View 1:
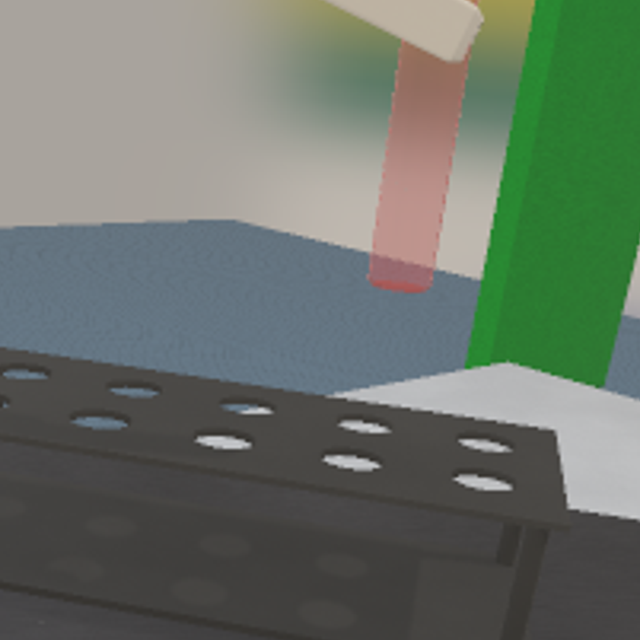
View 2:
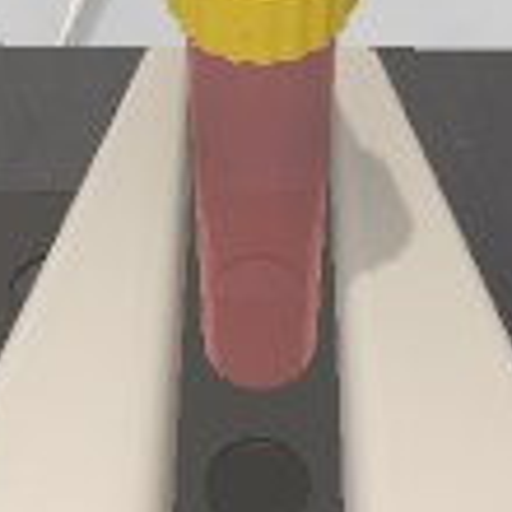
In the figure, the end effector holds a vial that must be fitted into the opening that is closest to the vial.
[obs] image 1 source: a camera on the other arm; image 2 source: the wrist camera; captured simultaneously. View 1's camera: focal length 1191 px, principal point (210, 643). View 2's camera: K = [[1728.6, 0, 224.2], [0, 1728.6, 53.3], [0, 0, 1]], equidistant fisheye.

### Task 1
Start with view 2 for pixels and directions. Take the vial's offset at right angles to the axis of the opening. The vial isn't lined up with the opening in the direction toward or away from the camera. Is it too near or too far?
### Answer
Too far

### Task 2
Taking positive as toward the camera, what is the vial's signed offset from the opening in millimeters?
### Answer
-4.0 mm

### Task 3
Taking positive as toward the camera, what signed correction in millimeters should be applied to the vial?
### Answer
+4.0 mm
